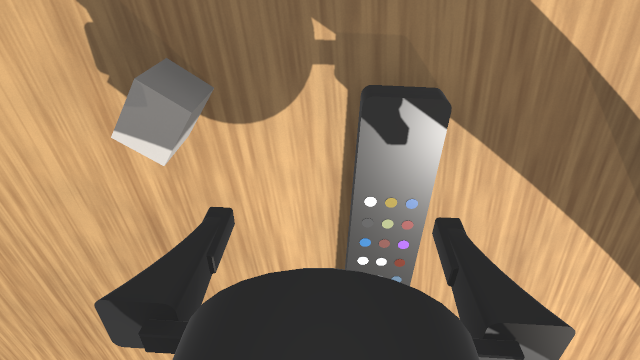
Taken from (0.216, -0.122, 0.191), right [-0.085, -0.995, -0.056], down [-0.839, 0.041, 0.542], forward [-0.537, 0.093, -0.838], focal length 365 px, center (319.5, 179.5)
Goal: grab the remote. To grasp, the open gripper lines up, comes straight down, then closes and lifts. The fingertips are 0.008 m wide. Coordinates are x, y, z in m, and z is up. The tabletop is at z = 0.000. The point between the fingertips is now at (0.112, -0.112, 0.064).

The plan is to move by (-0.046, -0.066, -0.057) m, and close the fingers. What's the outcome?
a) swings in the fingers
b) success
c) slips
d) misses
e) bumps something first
e
